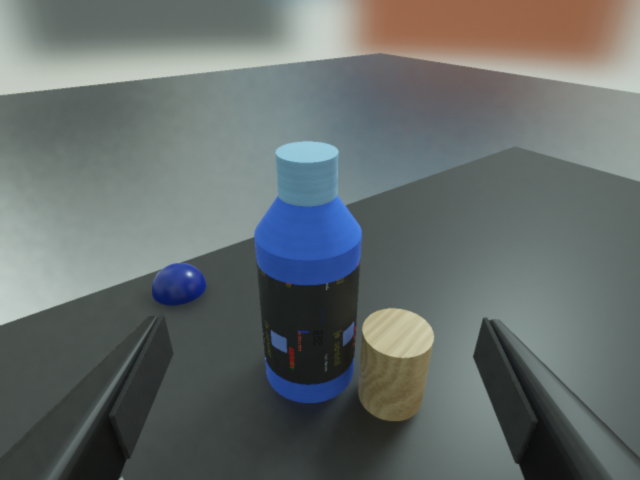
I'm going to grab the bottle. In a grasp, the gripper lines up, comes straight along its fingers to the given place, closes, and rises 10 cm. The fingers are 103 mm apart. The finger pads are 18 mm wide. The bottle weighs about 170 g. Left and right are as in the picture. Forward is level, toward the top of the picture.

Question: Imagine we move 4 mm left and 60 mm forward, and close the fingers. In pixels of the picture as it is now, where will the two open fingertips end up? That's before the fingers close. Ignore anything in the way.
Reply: [200, 242] and [427, 244]

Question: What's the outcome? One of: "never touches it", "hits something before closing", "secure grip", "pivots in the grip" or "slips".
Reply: slips
